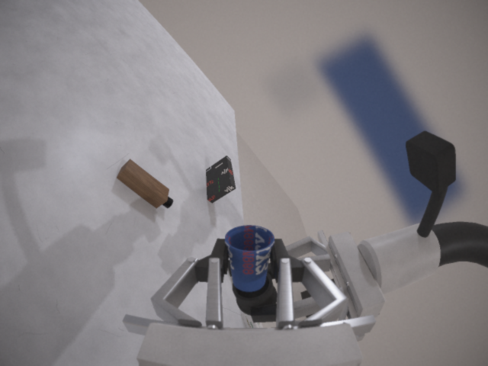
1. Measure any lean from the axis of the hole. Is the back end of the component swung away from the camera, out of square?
Yes
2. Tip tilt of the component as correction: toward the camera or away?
As correction, the tip should be tilted 5° away from the camera.
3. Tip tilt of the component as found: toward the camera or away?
As found, the tip is tilted 5° toward the camera.
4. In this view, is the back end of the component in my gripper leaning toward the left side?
No
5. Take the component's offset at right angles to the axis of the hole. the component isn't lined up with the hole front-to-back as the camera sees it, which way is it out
forward, toward the camera
